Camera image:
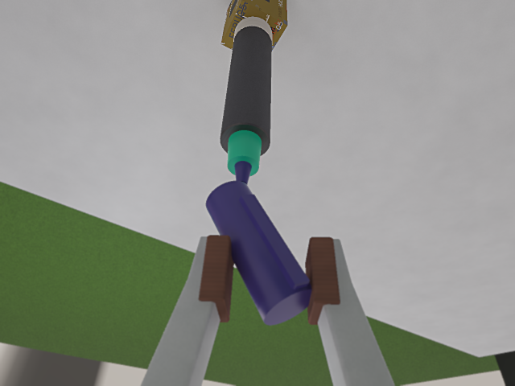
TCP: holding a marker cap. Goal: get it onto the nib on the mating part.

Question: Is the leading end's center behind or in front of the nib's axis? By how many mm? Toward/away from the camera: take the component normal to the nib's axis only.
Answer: 2 mm behind

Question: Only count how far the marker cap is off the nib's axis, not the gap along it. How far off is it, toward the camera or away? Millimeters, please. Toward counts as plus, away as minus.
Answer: -2 mm

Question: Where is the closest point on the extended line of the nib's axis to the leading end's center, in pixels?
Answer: (240, 195)

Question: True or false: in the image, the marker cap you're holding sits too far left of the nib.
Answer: True

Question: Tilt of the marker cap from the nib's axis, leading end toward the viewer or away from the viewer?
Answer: Away

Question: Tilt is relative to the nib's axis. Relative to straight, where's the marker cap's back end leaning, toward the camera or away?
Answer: It's leaning toward the camera.

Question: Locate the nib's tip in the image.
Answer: (241, 184)

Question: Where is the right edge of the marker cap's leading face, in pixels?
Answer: (248, 192)

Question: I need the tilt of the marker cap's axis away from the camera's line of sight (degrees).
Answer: 52

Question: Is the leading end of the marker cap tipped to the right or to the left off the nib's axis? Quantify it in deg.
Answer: 27 degrees left

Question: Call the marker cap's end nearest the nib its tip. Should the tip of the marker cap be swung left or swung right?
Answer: It should be swung right.

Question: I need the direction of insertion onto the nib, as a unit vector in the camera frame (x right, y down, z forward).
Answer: [0.03, -0.79, 0.62]

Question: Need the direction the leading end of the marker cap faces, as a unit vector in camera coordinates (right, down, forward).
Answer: [-0.44, -0.67, 0.60]

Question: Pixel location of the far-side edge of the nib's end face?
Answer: (241, 187)
